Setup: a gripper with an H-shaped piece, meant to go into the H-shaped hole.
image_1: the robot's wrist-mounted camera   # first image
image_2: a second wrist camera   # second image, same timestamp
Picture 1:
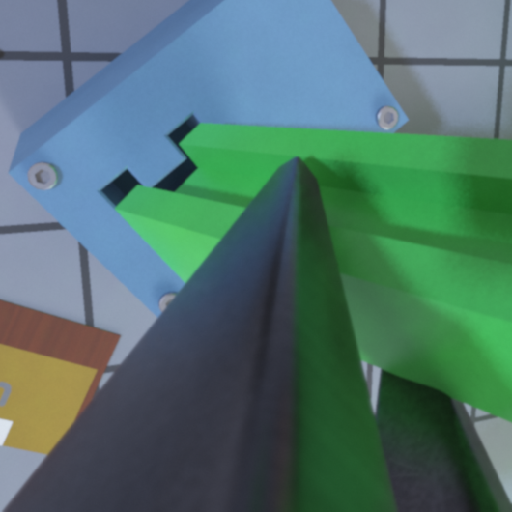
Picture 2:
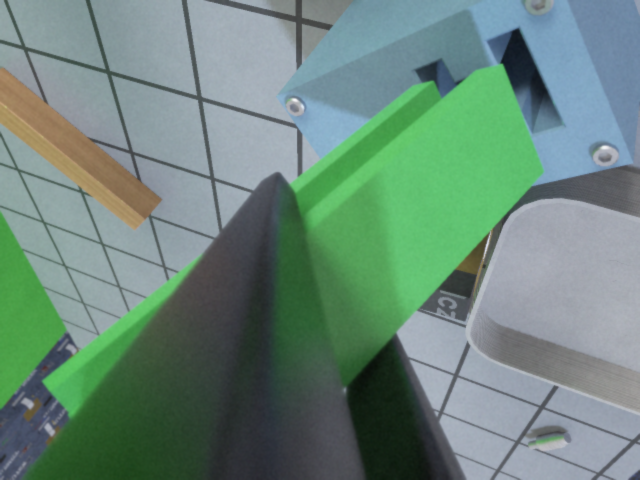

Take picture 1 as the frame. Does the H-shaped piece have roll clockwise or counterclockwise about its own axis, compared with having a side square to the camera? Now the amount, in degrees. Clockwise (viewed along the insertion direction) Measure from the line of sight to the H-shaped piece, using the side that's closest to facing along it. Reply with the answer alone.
Clockwise, 33°

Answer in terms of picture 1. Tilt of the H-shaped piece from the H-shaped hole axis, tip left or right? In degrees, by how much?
Left, 19°

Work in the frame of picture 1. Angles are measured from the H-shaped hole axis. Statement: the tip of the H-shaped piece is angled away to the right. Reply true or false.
false

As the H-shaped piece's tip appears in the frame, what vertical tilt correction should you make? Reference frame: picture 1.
Tip tilted up

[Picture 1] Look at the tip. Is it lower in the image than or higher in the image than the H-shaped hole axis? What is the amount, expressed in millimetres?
Lower, 0.1 mm
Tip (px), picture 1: [196, 208]
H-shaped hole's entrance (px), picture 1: [186, 195]
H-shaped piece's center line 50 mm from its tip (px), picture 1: [323, 237]
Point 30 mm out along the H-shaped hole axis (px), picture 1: [209, 223]
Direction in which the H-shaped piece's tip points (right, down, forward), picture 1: [-0.67, -0.15, 0.73]
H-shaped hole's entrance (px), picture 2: [487, 98]
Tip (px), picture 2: [475, 126]
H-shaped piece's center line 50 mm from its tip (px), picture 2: [354, 238]
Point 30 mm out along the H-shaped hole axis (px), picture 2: [461, 163]
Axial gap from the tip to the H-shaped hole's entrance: 14.0 mm
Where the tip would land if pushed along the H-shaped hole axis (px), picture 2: [487, 98]
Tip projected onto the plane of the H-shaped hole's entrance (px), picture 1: [186, 196]

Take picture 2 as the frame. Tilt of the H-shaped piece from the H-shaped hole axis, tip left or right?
Right

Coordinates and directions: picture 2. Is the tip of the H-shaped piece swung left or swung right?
It's swung right.
